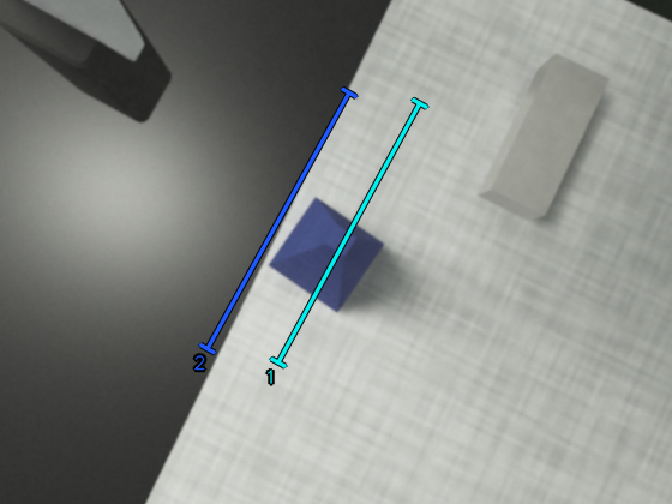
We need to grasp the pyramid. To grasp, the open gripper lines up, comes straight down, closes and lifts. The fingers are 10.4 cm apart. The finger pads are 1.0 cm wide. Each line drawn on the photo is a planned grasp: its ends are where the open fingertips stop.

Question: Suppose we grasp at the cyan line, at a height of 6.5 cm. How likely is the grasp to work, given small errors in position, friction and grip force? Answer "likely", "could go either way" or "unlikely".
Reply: likely
